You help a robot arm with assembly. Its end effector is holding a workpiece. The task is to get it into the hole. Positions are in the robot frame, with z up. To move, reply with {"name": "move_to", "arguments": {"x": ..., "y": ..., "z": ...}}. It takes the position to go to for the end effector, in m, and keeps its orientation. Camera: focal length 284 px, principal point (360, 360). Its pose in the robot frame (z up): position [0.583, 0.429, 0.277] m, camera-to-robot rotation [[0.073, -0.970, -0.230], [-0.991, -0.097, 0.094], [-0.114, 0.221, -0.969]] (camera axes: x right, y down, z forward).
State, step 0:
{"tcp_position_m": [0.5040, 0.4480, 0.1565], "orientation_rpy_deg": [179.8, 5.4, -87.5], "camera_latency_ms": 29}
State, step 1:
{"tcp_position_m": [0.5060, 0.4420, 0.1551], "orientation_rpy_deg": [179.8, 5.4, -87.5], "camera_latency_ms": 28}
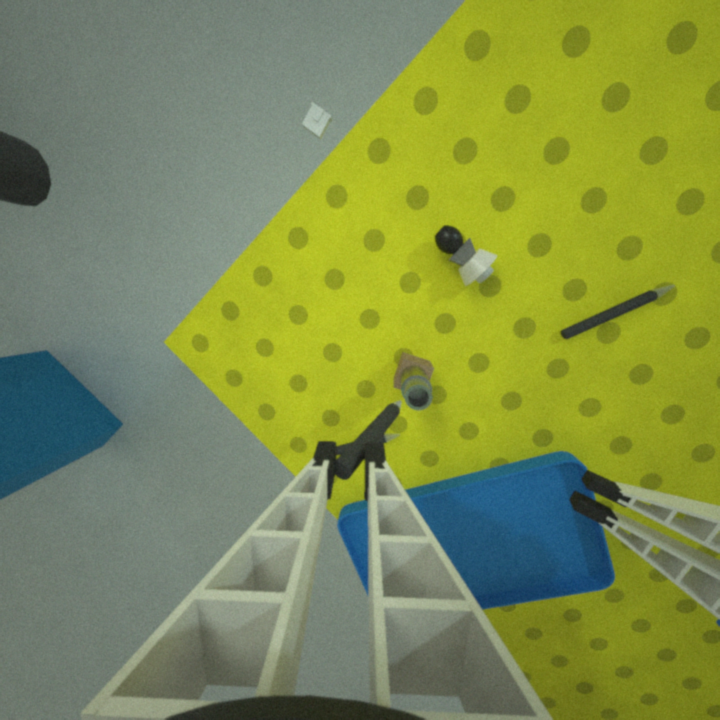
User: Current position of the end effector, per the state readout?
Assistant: [0.5060, 0.4420, 0.1551]
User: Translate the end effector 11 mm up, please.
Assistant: {"name": "move_to", "arguments": {"x": 0.5060, "y": 0.4420, "z": 0.1661}}
